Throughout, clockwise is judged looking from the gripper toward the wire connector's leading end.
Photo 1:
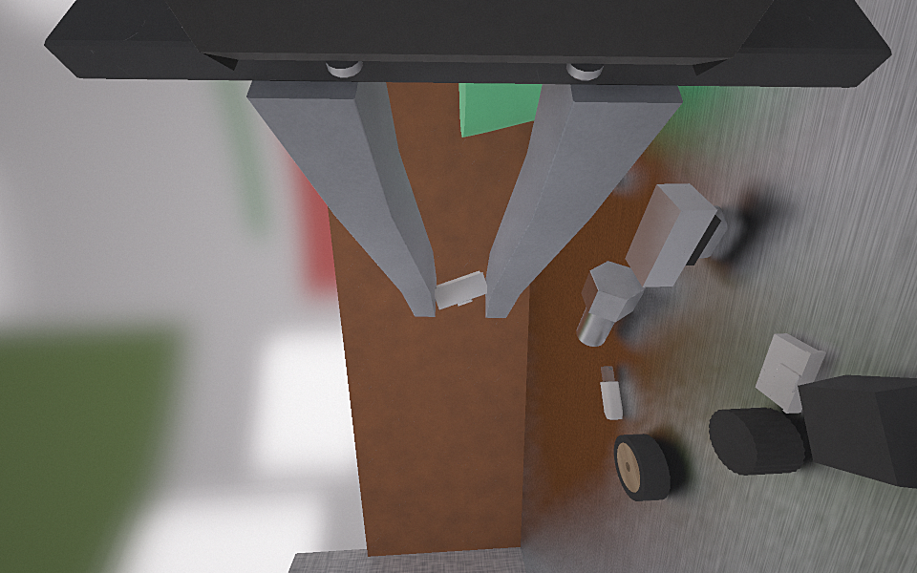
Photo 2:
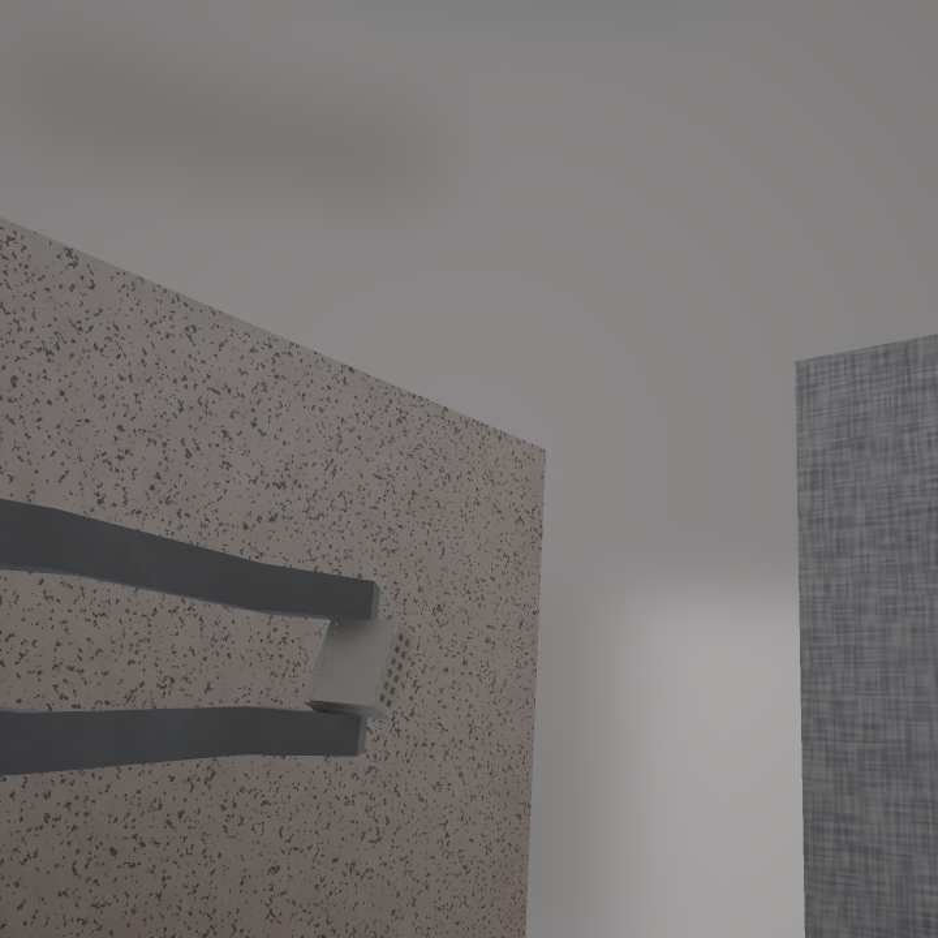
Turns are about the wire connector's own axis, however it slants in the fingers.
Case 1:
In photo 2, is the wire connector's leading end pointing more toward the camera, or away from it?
toward
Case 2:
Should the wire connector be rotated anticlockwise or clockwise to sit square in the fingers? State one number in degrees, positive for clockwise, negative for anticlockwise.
20
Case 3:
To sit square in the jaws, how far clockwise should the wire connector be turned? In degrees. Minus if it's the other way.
20
